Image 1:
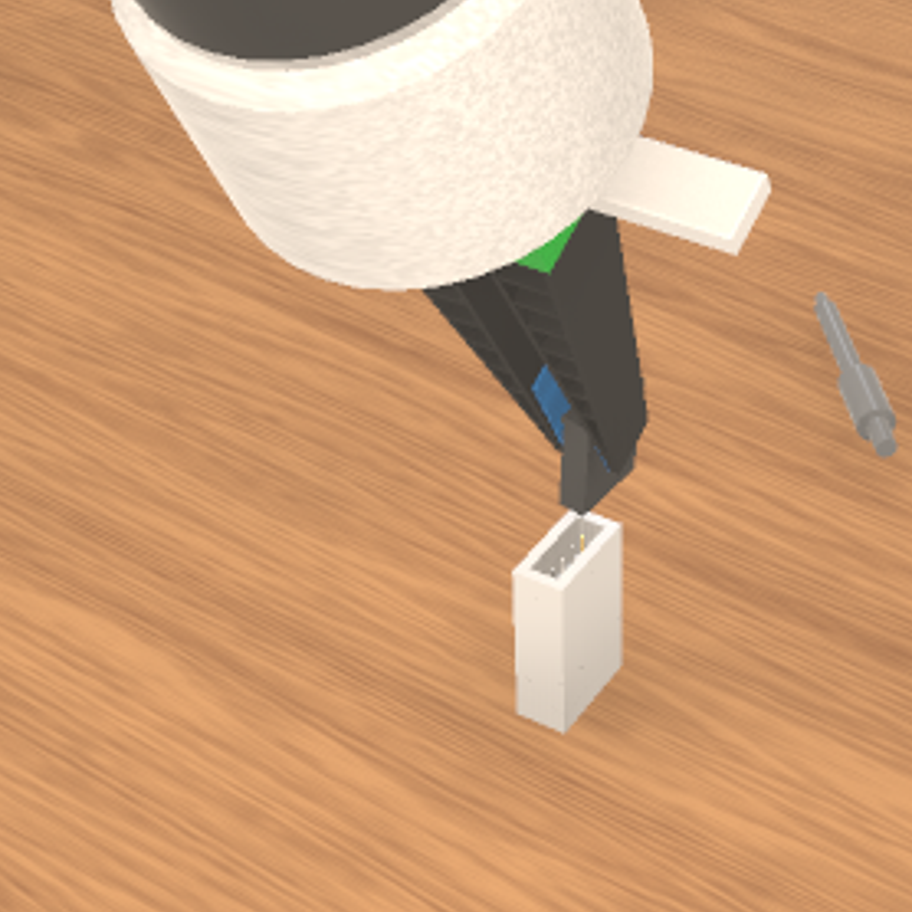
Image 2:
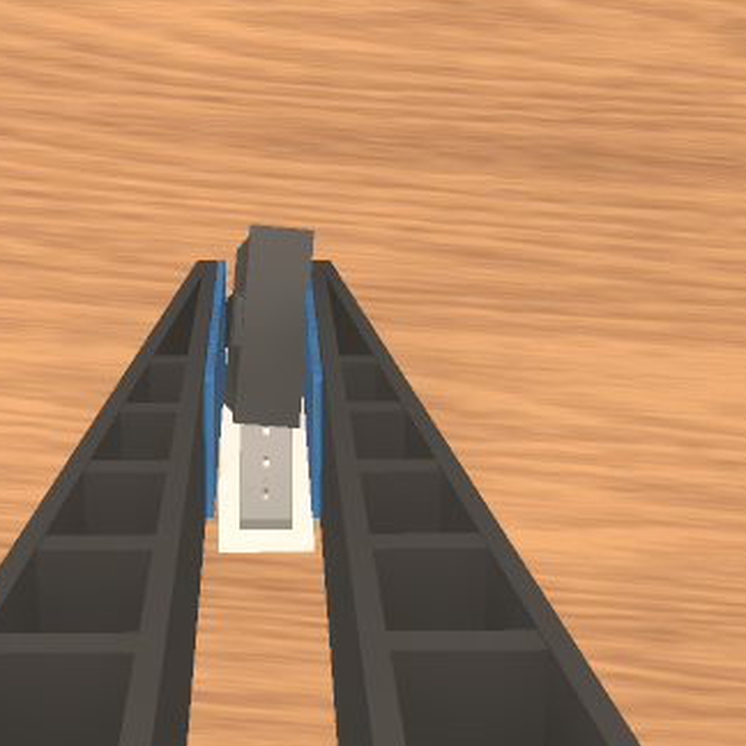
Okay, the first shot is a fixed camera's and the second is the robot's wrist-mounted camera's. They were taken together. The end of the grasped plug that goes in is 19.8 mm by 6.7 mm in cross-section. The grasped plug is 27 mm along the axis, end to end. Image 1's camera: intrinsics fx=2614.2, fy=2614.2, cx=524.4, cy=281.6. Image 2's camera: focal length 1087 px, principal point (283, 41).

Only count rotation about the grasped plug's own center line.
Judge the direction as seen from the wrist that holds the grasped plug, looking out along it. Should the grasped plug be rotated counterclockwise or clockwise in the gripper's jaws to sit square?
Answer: counterclockwise
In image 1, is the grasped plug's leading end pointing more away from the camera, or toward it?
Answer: away
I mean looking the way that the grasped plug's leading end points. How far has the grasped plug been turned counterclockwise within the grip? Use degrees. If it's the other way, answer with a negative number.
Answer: -5
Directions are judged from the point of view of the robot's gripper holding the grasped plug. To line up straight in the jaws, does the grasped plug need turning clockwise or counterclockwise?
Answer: counterclockwise
